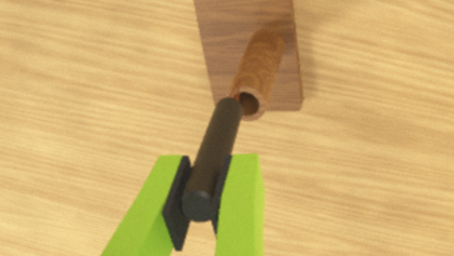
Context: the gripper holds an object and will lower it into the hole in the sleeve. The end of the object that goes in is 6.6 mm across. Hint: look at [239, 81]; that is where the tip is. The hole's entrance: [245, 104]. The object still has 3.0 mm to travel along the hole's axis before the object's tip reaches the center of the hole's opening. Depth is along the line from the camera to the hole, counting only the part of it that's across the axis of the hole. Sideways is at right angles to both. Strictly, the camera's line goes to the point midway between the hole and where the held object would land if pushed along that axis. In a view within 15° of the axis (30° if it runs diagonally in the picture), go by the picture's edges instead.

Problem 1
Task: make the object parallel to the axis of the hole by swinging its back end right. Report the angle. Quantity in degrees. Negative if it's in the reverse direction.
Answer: -1
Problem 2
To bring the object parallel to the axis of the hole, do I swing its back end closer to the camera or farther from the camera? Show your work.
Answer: Tip at [239, 81]
50 mm back along its center line: [222, 129]
If it were straight, that would be at [212, 150]
The difference has a component of 21.5 px closer to the camera
At about 1.99 px/mm, that's 21.5 / 1.99 = 10.8 mm
Its back end leans asin(10.8 / 50) = 12° that way, so its tip points farther from the camera
=> Farther
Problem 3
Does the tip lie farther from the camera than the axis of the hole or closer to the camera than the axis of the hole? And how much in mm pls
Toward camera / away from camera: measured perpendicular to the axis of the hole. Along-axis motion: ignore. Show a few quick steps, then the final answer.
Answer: Tip at [239, 81], hole at [245, 104]
Gap along the axis ≈ 3.0 mm
Pushed straight in, it lands at [240, 77]
Its miss has a component of 22.9 px closer to the camera
Scale that way ≈ 1.77 px/mm
Offset = 22.9 / 1.77 = 12.9 mm
=> Closer, 12.9 mm
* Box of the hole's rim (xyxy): [231, 91, 259, 116]
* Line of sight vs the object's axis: 22 degrees
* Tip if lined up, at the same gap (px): [244, 107]
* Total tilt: 13 degrees
